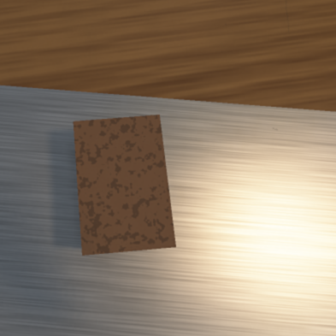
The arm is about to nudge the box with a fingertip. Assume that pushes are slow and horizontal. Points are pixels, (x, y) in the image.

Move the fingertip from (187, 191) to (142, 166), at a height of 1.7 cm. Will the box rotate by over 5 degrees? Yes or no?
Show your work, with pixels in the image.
In the image, it goes mostly left.
The center of mass is at (121, 184).
The push's line passes above the center of mass.
Pushing left, above the center of mass, turns it counterclockwise.
Answer: Yes
